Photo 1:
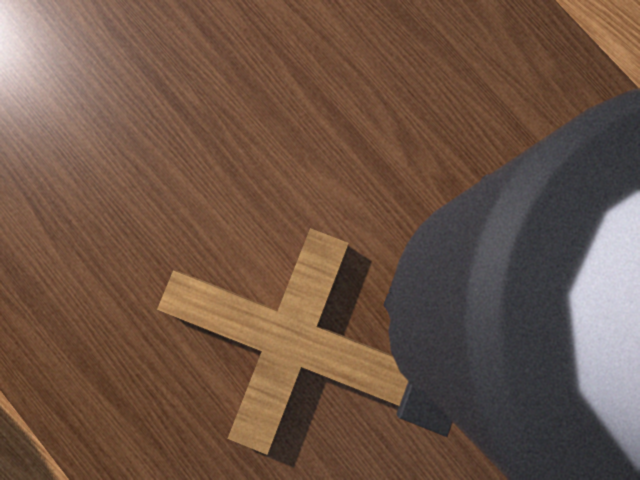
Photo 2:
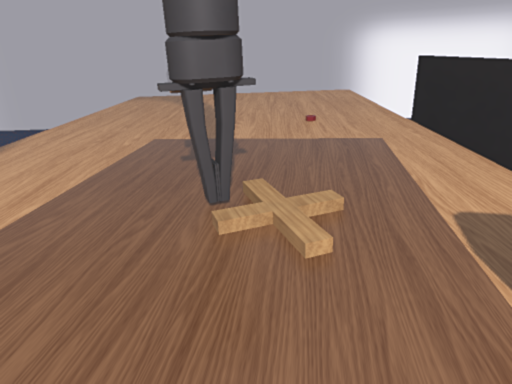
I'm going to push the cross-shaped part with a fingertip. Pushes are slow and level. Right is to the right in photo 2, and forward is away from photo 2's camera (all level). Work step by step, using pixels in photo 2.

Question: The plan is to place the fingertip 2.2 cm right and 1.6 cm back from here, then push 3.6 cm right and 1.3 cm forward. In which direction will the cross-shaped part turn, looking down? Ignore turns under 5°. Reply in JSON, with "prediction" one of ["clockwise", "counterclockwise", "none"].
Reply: Center of mass: (279, 210)
Path: (238, 203) to (274, 196)
Looking along the push, its line passes 3.1 cm left of the center of mass.
Pushing on the left turns it clockwise.
Answer: {"prediction": "clockwise"}
